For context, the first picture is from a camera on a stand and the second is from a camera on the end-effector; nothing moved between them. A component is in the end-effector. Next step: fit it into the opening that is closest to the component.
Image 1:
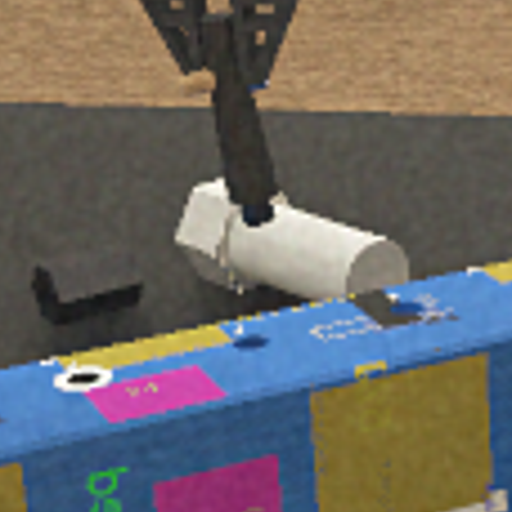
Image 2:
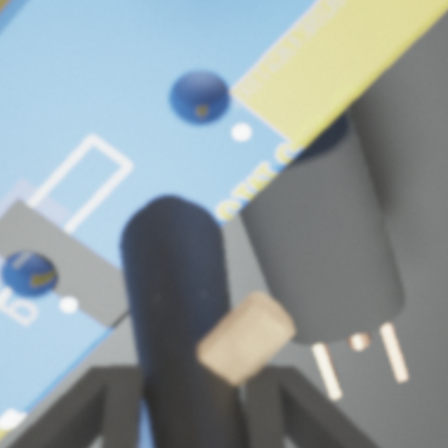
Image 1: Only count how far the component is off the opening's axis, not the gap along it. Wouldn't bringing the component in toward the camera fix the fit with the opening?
No
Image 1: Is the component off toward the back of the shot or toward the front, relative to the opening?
Toward the front
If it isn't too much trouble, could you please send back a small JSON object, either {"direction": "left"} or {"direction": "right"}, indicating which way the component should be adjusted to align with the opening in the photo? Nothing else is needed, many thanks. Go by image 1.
{"direction": "left"}
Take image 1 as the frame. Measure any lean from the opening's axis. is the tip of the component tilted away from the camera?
yes
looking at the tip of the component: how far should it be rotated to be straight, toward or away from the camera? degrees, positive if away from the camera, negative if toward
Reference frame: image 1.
-3°
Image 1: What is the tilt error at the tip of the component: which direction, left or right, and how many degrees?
Right, 7°
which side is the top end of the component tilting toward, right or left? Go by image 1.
left
